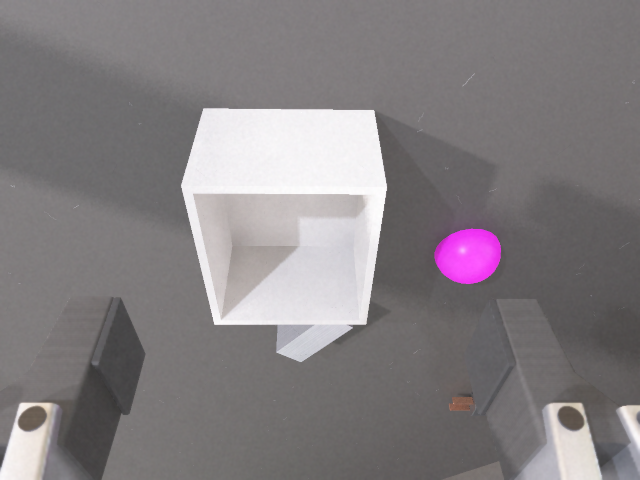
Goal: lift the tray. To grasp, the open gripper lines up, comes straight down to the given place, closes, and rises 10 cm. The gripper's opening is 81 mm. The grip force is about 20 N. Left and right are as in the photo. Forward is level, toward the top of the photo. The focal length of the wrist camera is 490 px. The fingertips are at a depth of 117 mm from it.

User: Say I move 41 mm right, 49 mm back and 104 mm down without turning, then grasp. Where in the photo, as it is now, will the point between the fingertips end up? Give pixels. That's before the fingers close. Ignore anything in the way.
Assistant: [400, 195]

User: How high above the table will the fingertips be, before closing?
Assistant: 42 mm

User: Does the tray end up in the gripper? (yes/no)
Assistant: yes
